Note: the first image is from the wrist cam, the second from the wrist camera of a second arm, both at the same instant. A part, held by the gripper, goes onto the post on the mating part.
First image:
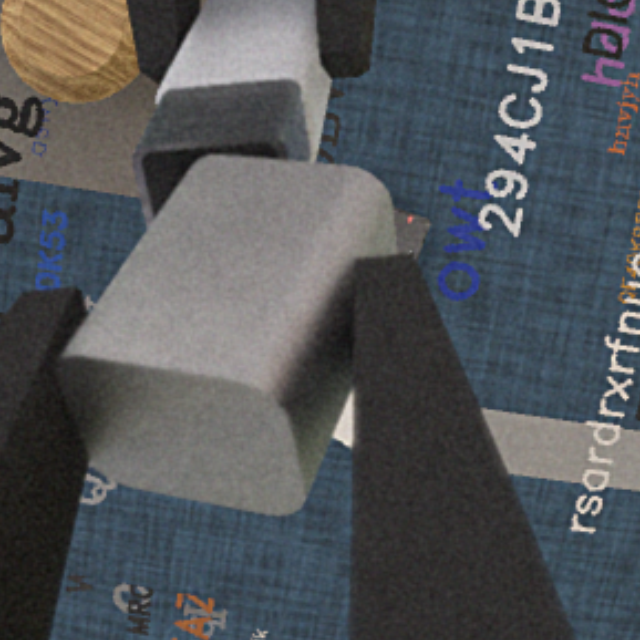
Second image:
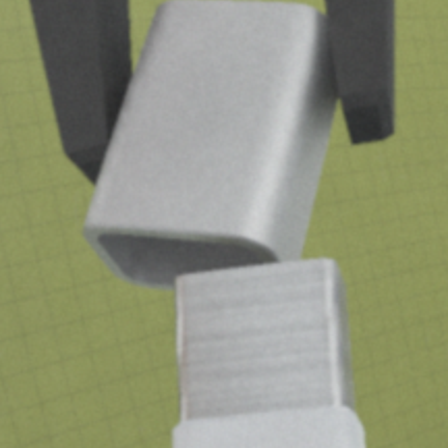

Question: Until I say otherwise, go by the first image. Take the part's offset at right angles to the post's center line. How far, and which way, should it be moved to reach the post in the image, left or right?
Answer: 9 mm left
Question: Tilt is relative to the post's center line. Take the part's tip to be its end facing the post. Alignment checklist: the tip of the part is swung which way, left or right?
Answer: right
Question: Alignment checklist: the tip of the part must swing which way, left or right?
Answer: left
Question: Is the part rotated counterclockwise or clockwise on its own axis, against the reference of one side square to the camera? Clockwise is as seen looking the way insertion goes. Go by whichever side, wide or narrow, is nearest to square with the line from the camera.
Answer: Counterclockwise
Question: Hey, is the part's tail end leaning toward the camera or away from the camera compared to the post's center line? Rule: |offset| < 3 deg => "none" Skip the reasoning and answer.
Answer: Away
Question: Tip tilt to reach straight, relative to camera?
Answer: 12° away from the camera.
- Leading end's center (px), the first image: (294, 226)
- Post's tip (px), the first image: (214, 189)
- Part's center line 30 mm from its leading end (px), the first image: (180, 433)
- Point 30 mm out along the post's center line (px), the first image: (158, 356)
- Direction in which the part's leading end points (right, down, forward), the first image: [0.30, -0.63, 0.72]
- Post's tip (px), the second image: (262, 283)
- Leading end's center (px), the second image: (187, 264)
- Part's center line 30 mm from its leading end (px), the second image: (249, 47)
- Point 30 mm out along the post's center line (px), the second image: (251, 42)
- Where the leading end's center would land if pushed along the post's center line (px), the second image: (188, 301)
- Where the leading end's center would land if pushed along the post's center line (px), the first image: (298, 206)
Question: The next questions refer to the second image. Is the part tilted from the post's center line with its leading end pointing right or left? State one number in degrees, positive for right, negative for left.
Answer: -15
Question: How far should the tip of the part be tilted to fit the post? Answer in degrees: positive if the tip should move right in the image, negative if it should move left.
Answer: +15°
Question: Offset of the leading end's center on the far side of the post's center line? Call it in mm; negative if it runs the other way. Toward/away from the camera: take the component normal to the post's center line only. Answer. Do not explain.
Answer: 5
